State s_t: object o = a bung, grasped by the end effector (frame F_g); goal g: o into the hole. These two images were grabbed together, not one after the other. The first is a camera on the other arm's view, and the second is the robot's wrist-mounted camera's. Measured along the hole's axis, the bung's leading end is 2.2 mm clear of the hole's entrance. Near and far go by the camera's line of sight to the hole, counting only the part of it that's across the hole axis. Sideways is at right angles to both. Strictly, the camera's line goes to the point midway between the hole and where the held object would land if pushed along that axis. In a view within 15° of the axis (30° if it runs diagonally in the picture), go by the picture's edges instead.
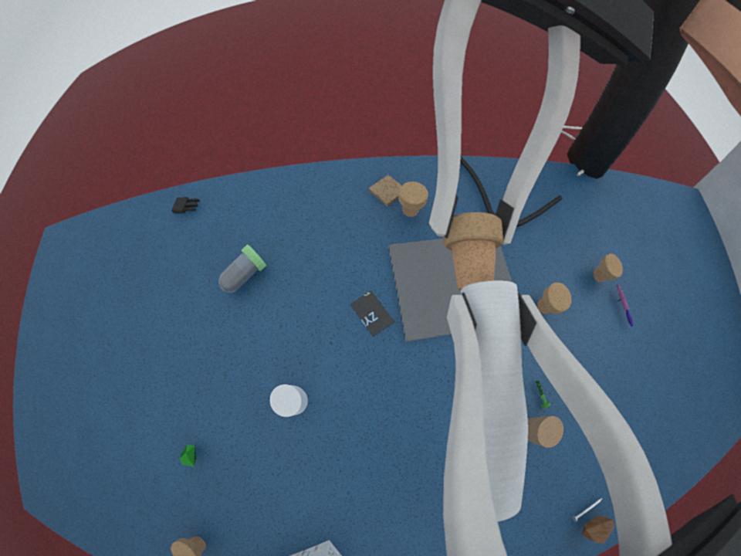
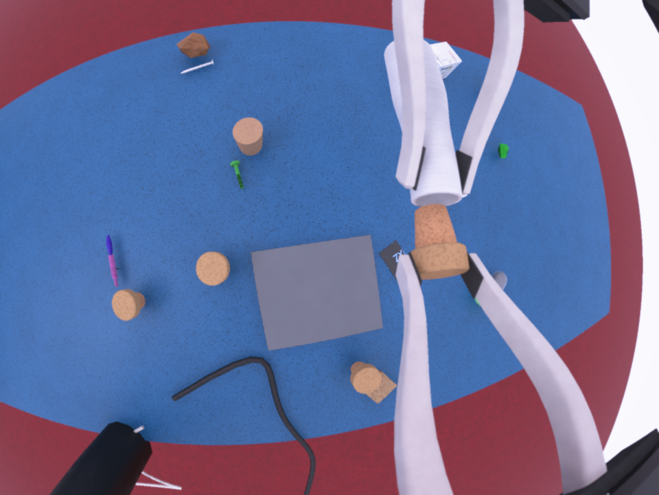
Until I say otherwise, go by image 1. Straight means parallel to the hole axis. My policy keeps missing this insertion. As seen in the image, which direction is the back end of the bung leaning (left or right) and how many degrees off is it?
Right, 3 degrees
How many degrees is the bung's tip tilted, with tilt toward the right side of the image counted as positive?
-3°
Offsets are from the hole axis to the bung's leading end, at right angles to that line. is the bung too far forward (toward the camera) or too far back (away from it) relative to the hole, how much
too far back, 9.2 mm
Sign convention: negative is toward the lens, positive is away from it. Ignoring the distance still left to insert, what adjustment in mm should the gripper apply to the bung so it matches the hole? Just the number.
-9.2
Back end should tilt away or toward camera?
away
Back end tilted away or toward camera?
toward
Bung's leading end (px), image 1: (475, 289)
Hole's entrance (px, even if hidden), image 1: (488, 288)
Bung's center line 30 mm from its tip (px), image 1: (472, 229)
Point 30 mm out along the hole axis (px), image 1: (482, 227)
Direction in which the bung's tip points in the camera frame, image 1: [-0.01, 0.99, -0.12]
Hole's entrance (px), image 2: (436, 200)
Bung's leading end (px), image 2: (430, 210)
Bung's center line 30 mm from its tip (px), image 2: (439, 267)
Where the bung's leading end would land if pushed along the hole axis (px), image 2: (430, 206)
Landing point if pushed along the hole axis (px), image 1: (475, 293)
